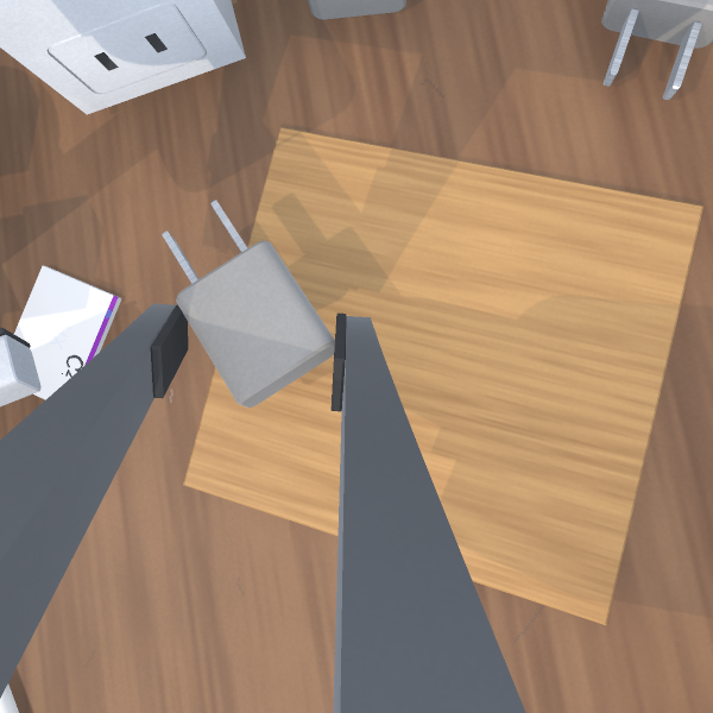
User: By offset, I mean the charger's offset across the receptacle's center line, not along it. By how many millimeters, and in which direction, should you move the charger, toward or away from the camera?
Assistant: 3 mm toward the camera
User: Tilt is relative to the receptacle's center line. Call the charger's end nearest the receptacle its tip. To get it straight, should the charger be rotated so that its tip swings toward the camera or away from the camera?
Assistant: Toward the camera
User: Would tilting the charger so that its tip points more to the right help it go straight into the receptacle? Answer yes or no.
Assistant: yes
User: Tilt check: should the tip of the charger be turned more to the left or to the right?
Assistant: right
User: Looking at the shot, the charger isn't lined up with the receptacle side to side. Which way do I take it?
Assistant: Left
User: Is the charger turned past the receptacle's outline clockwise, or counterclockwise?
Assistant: clockwise
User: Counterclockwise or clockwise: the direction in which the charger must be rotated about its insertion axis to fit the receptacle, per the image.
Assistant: counterclockwise
